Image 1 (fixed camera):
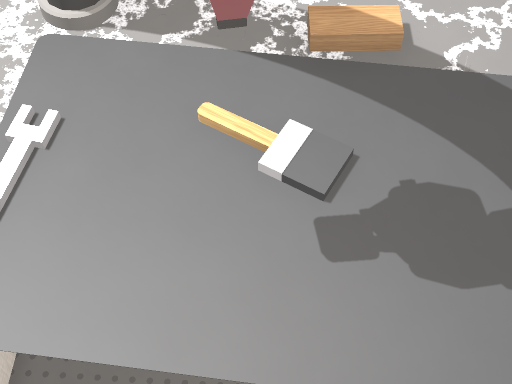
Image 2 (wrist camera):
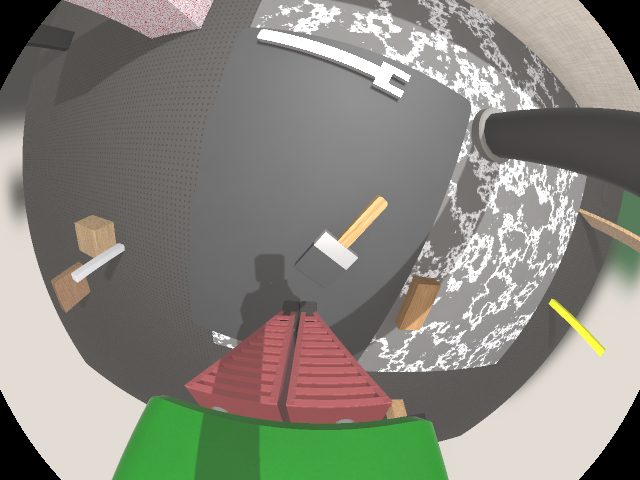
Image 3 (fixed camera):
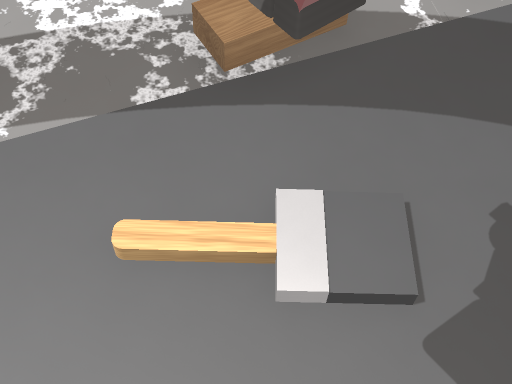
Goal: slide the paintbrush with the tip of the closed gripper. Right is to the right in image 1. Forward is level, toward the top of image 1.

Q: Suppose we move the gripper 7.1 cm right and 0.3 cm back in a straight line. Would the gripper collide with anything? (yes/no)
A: no
